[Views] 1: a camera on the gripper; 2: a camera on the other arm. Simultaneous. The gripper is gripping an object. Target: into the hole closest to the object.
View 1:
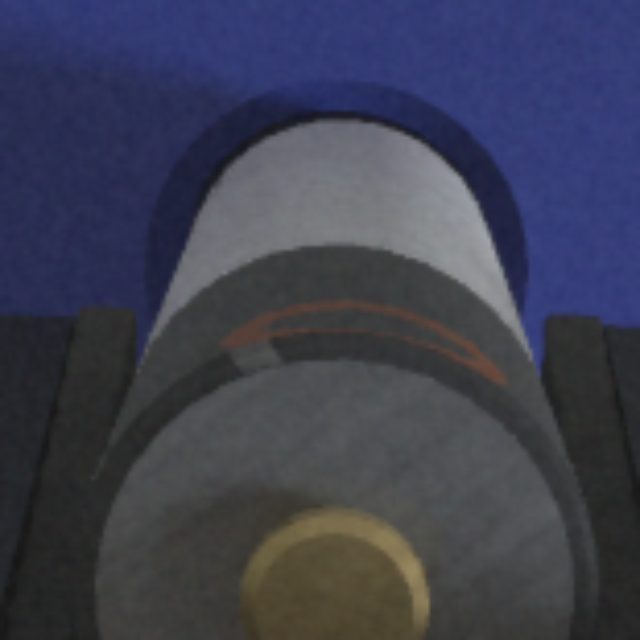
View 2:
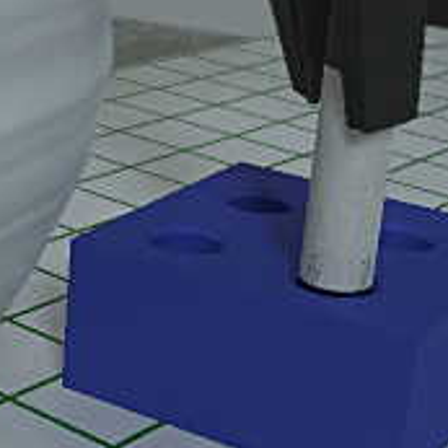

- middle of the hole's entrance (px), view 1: (335, 269)
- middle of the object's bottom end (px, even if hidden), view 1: (340, 268)
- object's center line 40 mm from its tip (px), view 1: (335, 545)
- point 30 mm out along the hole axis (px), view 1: (330, 444)
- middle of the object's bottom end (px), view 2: (335, 279)
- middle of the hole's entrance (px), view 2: (334, 280)
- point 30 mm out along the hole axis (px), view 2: (362, 76)
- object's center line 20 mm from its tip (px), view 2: (353, 145)
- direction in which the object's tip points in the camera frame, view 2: [-0.06, 0.93, 0.37]
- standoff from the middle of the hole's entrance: 0.2 mm
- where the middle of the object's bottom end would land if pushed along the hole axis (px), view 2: (335, 280)
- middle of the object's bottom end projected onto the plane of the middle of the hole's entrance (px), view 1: (340, 268)
